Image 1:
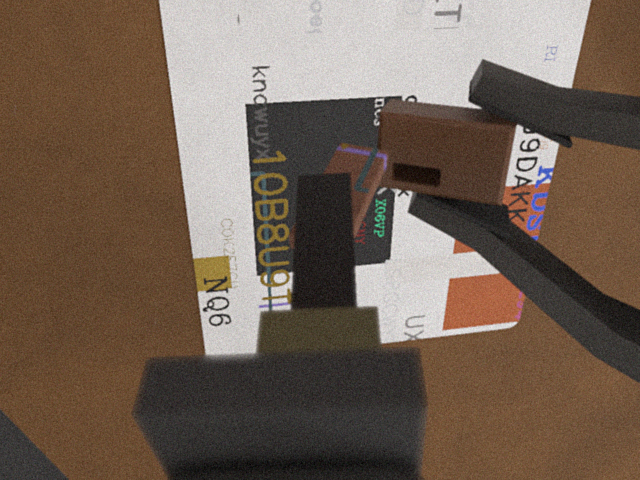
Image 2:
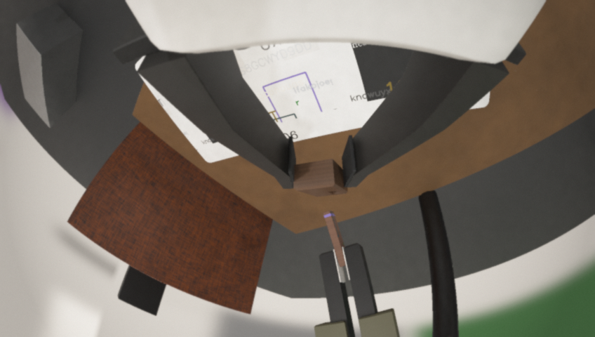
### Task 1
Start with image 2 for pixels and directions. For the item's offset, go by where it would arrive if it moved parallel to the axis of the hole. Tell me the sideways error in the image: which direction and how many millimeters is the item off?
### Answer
Left, 5.7 mm

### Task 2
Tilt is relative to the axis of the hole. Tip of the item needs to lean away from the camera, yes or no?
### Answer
No

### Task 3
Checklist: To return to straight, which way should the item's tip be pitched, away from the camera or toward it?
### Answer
The tip should be pitched 4° toward the camera.

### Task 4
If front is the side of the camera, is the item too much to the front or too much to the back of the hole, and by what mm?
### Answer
Too much to the back, 15.9 mm.

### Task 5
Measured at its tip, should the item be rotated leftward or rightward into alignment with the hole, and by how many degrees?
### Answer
Rightward, 14°

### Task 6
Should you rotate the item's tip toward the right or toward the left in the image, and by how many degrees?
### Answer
Toward the right, 14°
